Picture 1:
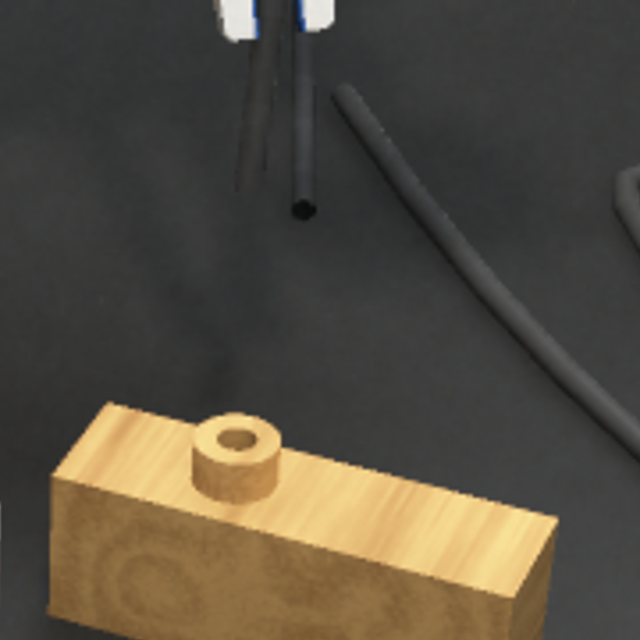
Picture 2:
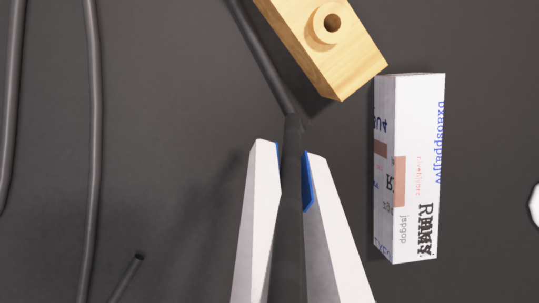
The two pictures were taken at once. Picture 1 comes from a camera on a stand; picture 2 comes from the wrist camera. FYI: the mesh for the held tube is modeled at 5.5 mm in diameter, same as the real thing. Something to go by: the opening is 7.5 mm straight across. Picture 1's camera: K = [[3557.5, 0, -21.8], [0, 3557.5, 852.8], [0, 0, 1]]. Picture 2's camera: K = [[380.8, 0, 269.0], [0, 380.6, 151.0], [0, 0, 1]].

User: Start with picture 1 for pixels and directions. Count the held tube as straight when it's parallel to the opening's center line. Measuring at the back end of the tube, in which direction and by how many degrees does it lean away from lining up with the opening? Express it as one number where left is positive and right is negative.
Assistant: -3°
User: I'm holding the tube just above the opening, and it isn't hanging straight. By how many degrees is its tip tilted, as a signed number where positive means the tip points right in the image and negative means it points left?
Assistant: -3°
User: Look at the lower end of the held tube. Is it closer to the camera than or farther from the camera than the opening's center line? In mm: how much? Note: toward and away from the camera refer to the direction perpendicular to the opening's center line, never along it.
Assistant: 41.3 mm farther
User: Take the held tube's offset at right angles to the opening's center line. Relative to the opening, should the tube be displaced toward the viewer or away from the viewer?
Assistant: Toward the viewer
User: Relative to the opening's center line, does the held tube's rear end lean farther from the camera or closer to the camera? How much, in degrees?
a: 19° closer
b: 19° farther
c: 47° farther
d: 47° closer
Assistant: b
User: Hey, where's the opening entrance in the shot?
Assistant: [237, 439]
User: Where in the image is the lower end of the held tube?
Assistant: [248, 191]
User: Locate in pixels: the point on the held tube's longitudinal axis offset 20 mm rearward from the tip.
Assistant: [261, 83]
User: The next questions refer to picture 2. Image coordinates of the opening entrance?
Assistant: [332, 23]
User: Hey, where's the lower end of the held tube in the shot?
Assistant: [292, 120]
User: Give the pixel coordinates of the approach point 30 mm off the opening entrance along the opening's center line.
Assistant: [361, 13]
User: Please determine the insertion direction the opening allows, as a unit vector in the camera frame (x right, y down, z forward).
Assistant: [-0.16, -0.22, 0.96]
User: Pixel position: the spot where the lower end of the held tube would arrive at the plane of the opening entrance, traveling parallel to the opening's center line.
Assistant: [278, 110]
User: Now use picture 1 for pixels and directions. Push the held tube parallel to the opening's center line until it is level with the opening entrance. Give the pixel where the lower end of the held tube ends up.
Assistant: [240, 316]
